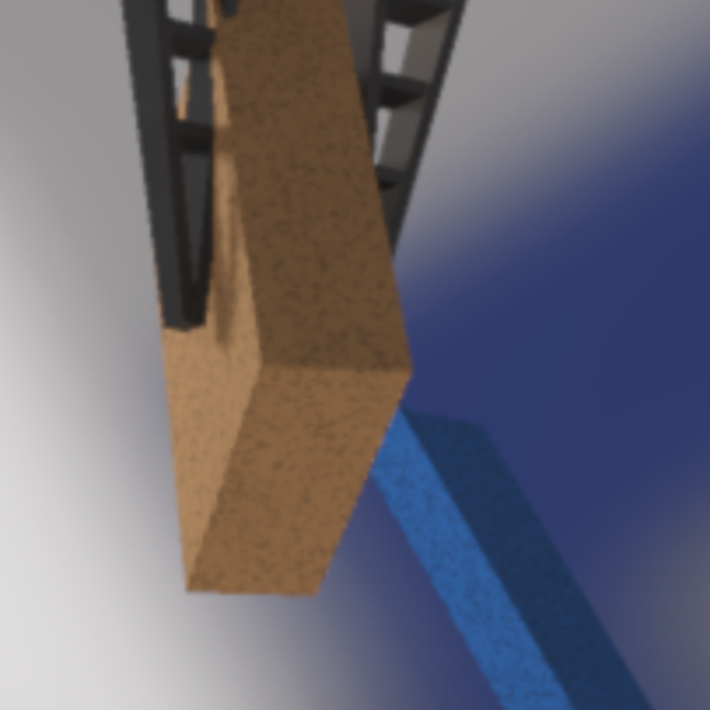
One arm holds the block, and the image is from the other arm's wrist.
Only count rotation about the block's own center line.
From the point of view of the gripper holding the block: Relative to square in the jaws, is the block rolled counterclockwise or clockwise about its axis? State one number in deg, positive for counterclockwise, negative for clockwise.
-17.3
